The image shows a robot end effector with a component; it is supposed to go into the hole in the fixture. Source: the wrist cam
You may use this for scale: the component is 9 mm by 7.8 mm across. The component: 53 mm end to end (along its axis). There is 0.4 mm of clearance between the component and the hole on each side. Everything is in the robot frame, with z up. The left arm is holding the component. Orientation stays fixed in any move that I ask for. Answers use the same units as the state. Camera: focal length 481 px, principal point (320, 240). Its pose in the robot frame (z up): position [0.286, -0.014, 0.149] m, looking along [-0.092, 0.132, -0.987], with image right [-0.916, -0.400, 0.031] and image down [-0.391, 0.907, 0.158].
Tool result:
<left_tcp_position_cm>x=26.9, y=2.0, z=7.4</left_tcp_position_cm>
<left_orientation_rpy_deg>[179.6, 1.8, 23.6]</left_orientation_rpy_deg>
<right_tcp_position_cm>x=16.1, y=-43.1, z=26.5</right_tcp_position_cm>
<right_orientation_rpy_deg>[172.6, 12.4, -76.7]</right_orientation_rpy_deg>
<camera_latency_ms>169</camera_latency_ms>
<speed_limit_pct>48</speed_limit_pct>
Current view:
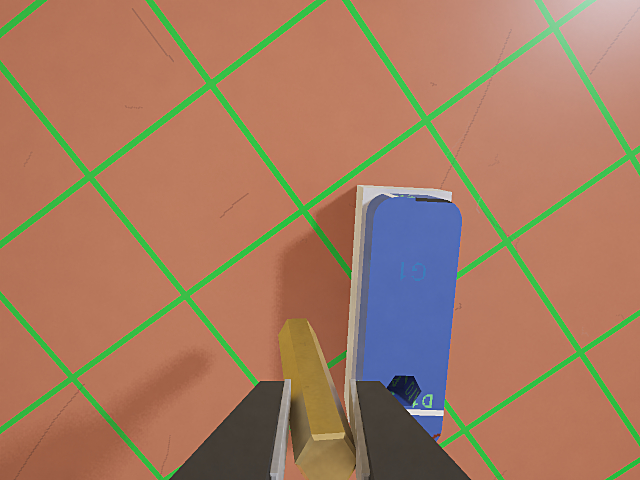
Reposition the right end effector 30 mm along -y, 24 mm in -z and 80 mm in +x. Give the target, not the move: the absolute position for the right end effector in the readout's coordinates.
x=24.1, y=-46.1, z=24.1

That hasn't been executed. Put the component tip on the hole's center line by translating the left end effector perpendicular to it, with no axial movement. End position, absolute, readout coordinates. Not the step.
x=23.6, y=2.6, z=7.4
